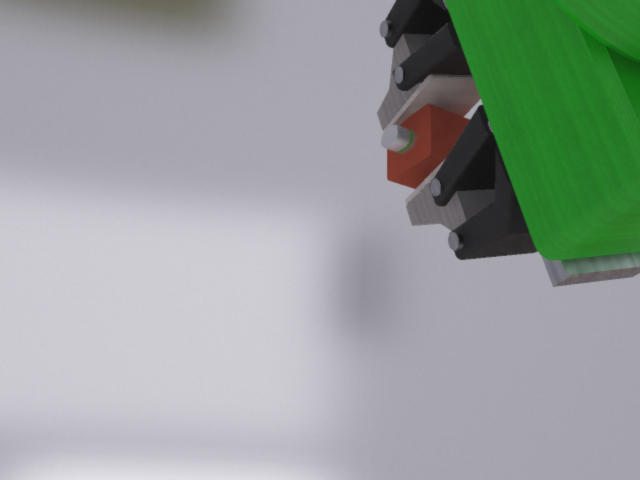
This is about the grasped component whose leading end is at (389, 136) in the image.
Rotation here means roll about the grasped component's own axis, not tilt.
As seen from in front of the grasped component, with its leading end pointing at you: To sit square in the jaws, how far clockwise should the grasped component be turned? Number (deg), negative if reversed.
-7
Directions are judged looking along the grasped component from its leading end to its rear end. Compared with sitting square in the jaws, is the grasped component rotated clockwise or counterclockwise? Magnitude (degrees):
Clockwise, 7°
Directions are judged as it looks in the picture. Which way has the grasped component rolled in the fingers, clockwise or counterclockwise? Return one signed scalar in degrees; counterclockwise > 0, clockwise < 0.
-7
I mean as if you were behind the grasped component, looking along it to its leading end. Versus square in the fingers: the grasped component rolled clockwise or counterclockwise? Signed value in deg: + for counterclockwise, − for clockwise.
7
